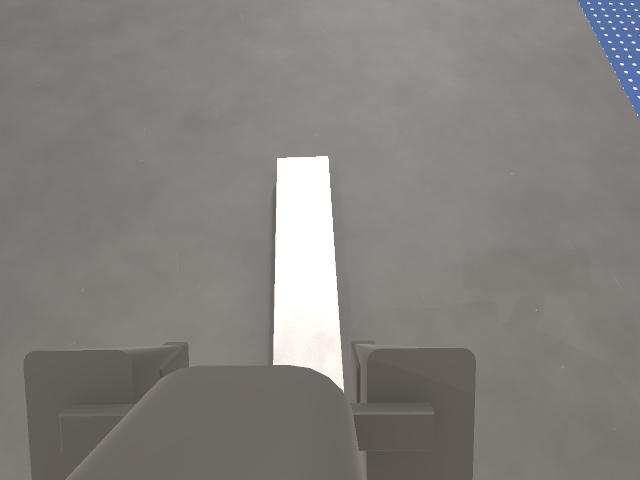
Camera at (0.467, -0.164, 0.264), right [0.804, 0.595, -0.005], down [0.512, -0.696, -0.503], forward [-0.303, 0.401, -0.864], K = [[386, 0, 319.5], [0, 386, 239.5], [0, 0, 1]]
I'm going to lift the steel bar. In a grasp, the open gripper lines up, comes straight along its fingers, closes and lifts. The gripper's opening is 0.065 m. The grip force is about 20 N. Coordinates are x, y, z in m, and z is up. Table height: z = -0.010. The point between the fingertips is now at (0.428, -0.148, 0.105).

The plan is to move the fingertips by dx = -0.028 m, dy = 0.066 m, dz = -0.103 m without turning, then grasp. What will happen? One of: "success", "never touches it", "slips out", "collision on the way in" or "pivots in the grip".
pivots in the grip

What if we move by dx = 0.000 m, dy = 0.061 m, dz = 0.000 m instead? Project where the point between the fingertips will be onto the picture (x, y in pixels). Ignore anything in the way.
(354, 254)

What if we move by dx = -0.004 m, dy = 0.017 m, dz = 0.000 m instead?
(288, 324)
